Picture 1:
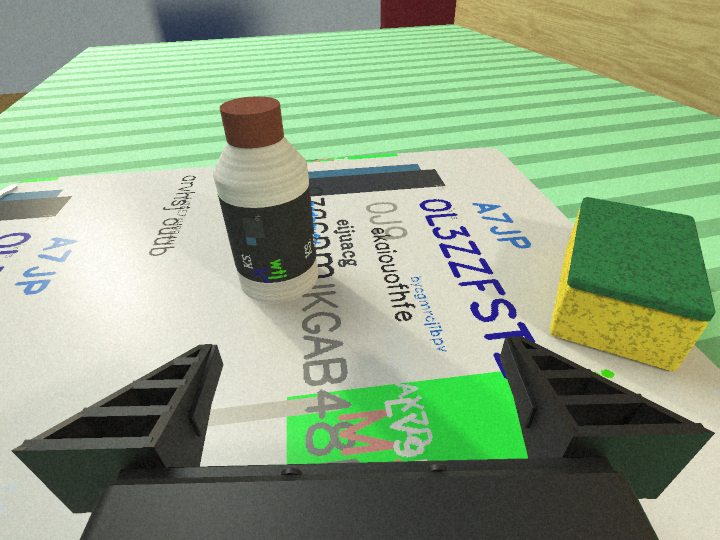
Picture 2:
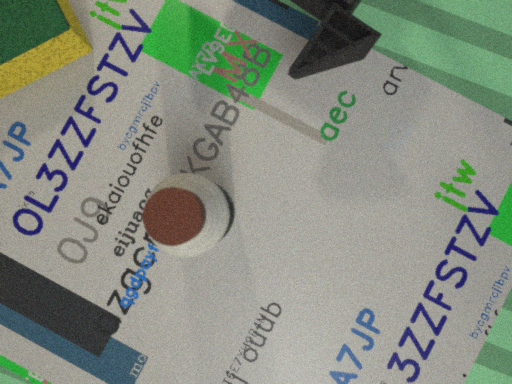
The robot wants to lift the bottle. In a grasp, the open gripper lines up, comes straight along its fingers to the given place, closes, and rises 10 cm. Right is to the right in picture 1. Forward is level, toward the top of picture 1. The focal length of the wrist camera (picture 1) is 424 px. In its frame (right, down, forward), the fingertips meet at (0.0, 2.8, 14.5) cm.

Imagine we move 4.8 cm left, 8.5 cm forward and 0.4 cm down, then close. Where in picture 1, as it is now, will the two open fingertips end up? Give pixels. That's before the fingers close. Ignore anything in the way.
(172, 232) and (361, 227)

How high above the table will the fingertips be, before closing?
4.9 cm

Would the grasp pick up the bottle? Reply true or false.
false

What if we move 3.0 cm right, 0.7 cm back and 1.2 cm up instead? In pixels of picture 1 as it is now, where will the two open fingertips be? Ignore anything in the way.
(303, 344) and (614, 337)

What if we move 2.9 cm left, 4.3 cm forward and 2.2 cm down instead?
(192, 314) and (403, 309)

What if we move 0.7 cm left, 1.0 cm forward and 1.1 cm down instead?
(216, 351) and (471, 345)

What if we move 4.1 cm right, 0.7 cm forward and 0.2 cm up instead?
(341, 333) and (614, 327)
